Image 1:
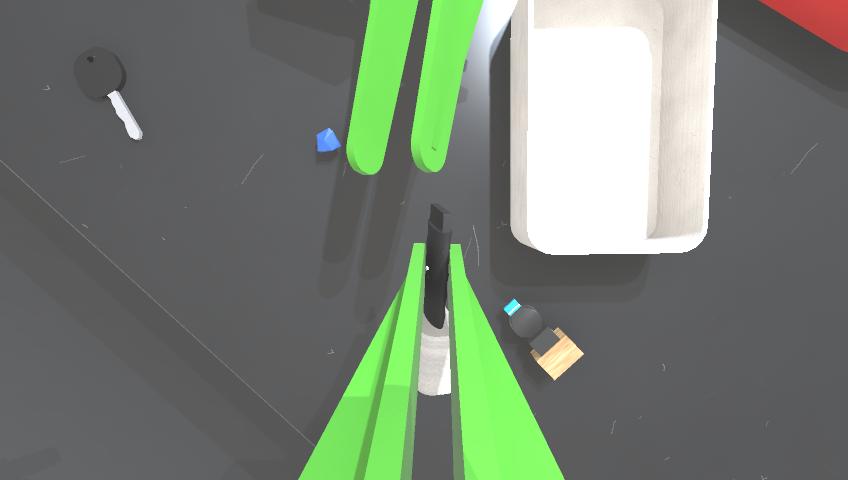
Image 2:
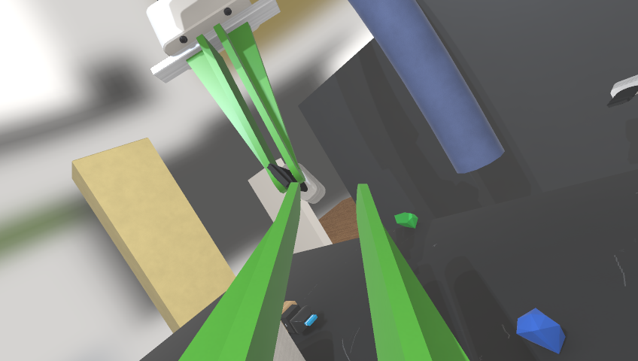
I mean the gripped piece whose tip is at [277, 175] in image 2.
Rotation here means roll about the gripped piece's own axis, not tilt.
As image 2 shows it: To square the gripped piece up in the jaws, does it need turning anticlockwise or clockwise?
clockwise

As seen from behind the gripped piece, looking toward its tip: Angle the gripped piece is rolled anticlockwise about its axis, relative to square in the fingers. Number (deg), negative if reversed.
-16.7
